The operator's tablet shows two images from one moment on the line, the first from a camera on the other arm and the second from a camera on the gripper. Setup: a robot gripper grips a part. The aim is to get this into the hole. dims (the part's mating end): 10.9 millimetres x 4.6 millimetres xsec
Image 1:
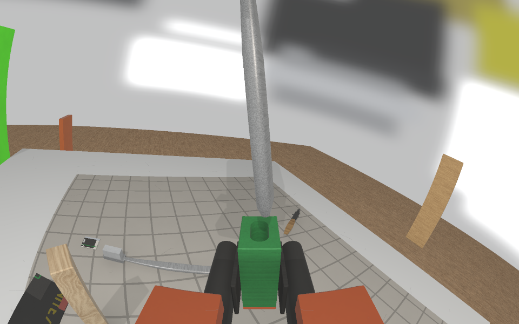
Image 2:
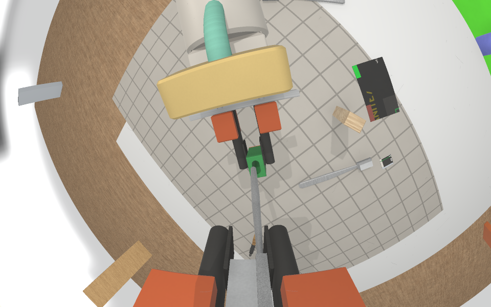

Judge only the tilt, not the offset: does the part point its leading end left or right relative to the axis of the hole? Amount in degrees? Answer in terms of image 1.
5° right
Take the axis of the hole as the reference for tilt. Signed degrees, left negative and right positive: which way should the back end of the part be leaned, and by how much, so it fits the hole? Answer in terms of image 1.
+5°
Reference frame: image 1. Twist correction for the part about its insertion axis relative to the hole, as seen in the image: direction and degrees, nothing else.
counterclockwise 12°
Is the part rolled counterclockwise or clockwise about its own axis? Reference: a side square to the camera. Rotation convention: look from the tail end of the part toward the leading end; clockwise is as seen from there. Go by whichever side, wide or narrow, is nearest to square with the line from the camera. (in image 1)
clockwise
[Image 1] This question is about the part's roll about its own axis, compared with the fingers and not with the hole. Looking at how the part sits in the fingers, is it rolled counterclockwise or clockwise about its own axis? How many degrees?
0°
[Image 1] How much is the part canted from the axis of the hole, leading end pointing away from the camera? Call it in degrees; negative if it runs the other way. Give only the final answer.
0
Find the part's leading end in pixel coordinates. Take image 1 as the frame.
(266, 212)
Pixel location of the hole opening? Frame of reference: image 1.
(259, 230)
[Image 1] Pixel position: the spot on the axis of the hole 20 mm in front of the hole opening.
(259, 179)
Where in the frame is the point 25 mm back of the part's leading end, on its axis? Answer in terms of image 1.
(260, 140)
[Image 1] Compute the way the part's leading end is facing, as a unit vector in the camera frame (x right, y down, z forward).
[0.08, 0.95, 0.30]
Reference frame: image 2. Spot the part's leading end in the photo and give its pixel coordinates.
(253, 171)
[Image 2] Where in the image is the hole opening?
(256, 167)
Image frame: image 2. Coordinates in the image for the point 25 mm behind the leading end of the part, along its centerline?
(254, 183)
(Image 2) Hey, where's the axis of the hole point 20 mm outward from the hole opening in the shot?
(255, 176)
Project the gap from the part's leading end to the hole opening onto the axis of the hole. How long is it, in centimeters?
0.78 cm
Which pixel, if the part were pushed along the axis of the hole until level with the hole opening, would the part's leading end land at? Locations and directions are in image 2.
(253, 167)
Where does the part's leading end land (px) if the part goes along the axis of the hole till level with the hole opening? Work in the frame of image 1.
(266, 230)
